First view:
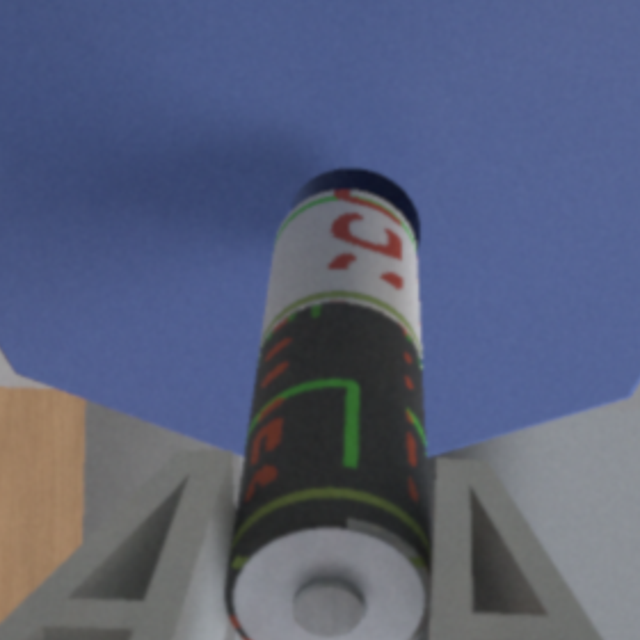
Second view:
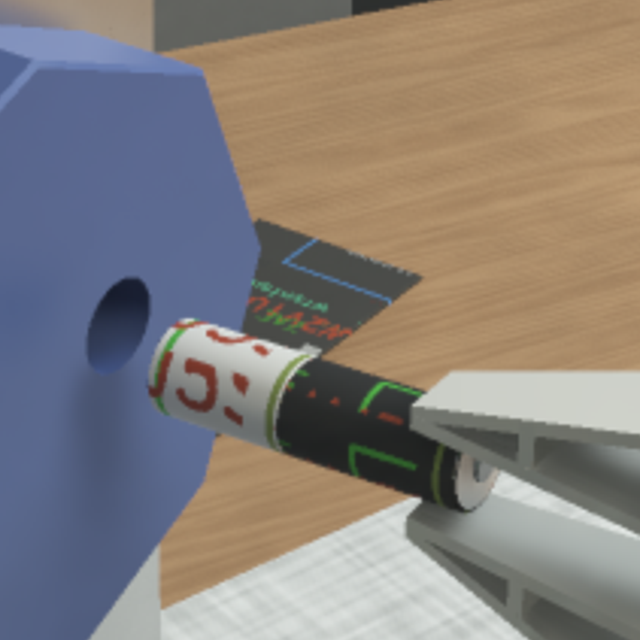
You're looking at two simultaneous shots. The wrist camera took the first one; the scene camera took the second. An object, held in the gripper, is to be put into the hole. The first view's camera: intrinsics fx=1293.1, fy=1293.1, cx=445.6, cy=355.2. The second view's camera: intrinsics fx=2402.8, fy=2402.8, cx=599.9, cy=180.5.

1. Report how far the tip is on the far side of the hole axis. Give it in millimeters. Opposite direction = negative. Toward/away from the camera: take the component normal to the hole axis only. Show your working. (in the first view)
The first view: tip at (345, 253), hole at (353, 229)
The second view: tip at (176, 365), hole at (118, 325)
Let g be the gap along the axis, d the offset away from the first view's camera, and s the offset to the right in the first view
s ≈ -0.5 mm
In the first view it looks 3.1 mm out along the axis: 0.45 g + 0.89 d = 3.1
In the second view it looks 12.5 mm out along the axis: 0.85 g + 0.46 d - 0.26 s = 12.5
Solving: g = 17.4 mm, d = -5.3 mm
Answer: -5.3
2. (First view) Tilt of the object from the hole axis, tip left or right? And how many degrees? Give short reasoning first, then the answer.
Tip at (345, 253)
50 mm back along its center line: (334, 494)
If it were straight, that would be at (305, 493)
The difference has a component of 28.9 px right
At about 10.38 px/mm, that's 28.9 / 10.38 = 2.8 mm
Its tail end leans asin(2.8 / 50) = 3° that way, so its tip points left
Answer: Left, 3°
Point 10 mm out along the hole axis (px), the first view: (348, 262)
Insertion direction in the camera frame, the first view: [0.01, -0.53, 0.85]
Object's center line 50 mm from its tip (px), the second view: (407, 439)
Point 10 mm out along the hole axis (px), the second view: (161, 341)
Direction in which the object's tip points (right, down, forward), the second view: [-0.88, -0.23, 0.41]
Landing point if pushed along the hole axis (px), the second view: (100, 336)
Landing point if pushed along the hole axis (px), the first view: (355, 195)
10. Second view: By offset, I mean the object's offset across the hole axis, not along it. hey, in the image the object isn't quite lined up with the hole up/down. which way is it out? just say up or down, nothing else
down
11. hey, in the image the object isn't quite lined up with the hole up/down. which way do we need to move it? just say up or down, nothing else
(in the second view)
up
